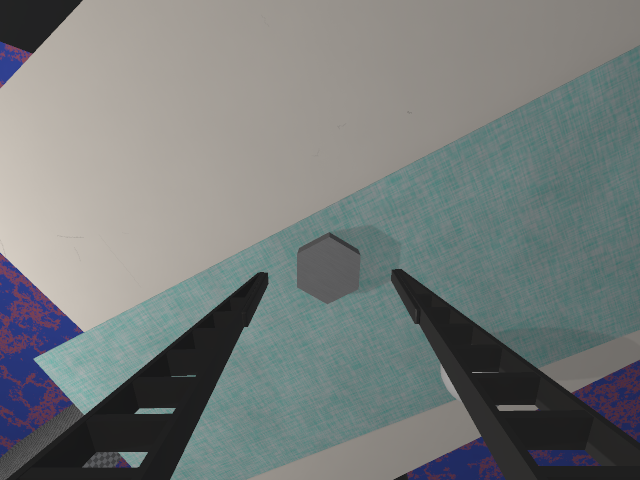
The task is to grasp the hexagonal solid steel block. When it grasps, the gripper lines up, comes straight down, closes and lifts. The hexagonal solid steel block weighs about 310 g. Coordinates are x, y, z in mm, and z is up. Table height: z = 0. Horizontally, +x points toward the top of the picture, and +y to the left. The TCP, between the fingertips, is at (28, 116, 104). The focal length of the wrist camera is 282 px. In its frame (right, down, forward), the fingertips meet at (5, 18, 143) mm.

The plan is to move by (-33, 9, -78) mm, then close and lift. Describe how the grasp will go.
The fingers miss it, and close on air.

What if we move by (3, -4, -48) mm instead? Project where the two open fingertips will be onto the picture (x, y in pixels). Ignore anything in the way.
(288, 244) and (381, 242)

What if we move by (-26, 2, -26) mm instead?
(275, 299) and (375, 297)

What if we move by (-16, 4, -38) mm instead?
(274, 277) and (369, 275)

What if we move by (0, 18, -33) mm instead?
(249, 256) and (349, 254)

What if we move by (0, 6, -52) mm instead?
(274, 248) and (365, 245)

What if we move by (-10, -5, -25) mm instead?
(285, 276) and (388, 274)

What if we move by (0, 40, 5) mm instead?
(186, 281) and (311, 278)

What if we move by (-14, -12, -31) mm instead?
(297, 279) and (397, 277)
